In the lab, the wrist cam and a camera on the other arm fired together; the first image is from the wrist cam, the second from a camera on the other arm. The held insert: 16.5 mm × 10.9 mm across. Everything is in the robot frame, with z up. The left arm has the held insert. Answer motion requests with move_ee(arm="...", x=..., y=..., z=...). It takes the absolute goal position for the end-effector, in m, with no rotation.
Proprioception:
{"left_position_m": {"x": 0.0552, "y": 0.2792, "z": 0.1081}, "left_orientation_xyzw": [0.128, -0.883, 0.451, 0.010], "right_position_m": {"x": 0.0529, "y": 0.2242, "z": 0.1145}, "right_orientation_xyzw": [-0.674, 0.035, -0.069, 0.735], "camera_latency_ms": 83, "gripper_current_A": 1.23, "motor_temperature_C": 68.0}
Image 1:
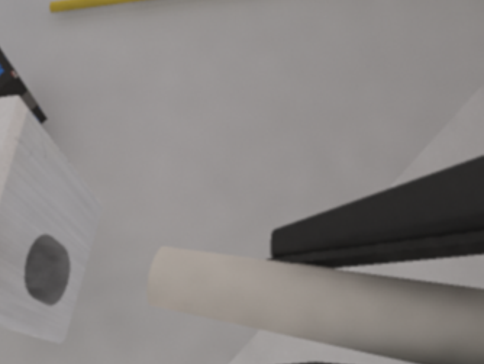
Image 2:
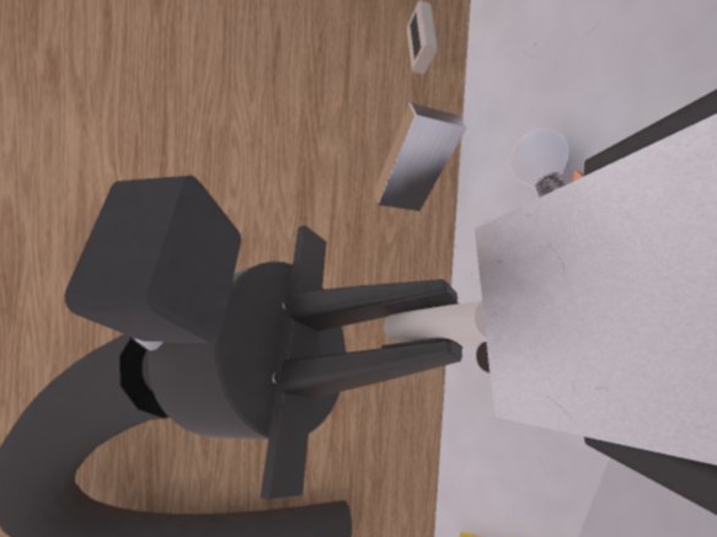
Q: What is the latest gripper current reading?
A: 1.23 A
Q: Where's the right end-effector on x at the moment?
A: 0.0529
